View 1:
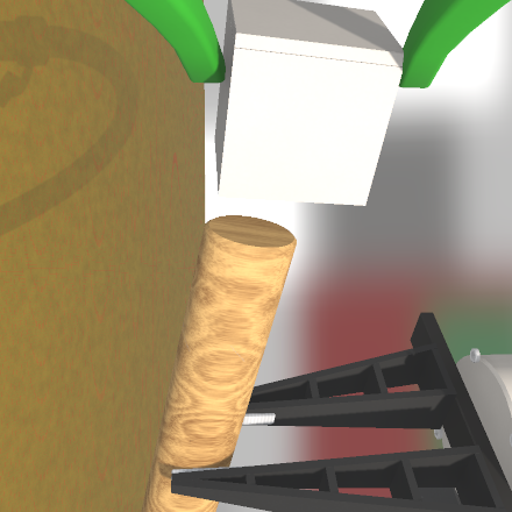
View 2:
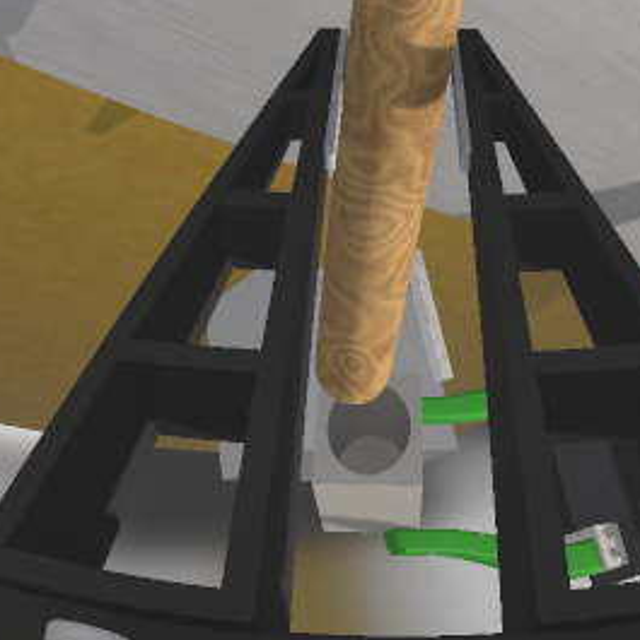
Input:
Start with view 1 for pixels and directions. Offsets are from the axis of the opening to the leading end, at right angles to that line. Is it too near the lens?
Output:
No
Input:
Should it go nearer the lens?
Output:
Yes
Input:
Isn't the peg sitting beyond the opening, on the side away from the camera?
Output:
Yes
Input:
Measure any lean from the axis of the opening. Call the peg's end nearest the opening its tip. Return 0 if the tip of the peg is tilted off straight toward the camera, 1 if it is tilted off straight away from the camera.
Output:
1
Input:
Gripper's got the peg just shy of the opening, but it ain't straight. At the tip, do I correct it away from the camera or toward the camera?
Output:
Toward
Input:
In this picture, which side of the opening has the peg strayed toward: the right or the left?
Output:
It has strayed toward the left.
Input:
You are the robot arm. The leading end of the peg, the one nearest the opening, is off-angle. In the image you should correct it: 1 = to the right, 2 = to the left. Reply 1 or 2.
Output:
2
